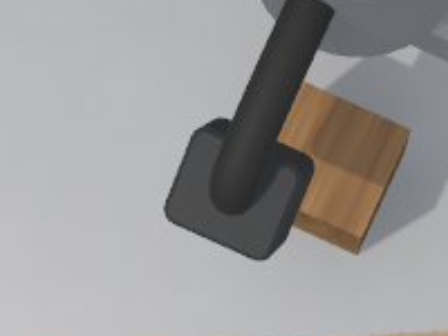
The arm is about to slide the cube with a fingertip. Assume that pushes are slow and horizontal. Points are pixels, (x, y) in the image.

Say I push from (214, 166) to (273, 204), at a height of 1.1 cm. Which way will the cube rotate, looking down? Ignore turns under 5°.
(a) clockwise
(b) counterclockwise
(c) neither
b
